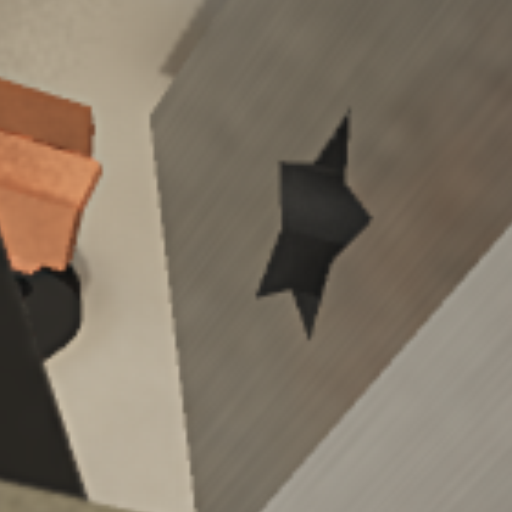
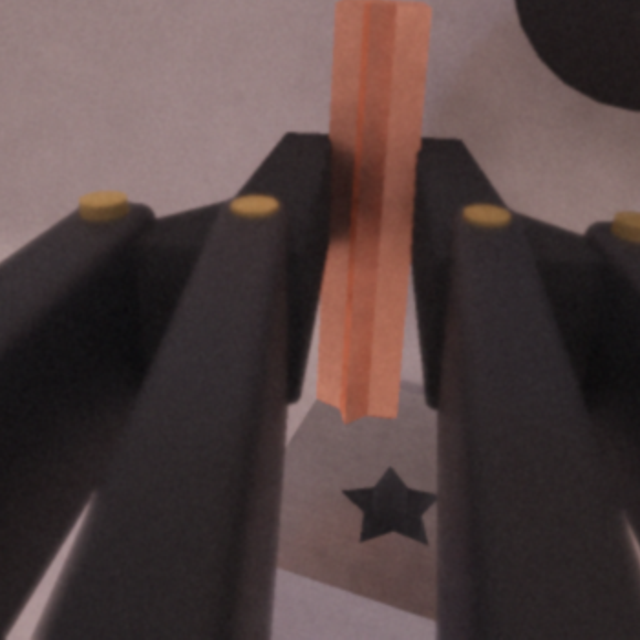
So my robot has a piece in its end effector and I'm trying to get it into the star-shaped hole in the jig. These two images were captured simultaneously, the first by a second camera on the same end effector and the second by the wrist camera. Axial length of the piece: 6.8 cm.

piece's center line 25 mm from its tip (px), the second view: [369, 272]
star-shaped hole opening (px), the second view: [392, 506]
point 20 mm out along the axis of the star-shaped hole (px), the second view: [401, 413]
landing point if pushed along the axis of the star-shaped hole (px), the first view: [256, 247]
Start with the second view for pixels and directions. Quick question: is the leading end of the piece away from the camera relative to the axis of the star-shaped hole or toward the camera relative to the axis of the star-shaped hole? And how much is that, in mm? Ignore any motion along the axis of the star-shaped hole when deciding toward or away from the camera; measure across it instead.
away, 6.2 mm
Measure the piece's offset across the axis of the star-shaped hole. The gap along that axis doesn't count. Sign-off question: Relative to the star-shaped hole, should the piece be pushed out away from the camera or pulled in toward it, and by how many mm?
In toward the camera, 6.2 mm
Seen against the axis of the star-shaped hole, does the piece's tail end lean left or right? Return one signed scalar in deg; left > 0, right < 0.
0
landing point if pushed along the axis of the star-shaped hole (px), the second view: [354, 475]
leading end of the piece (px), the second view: [359, 404]
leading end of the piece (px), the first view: [75, 200]
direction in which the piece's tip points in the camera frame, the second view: [-0.07, 0.96, 0.26]
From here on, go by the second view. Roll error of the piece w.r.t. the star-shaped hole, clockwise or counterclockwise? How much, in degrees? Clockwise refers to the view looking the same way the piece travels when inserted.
counterclockwise, 17°
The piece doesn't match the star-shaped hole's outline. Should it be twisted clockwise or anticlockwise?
clockwise
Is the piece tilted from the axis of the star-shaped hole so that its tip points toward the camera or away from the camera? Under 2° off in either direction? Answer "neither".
toward
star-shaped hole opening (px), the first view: [312, 225]
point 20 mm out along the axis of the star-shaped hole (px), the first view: [76, 163]
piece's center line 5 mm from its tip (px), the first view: [17, 182]
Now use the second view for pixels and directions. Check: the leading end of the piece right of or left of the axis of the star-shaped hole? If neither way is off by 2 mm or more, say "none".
left
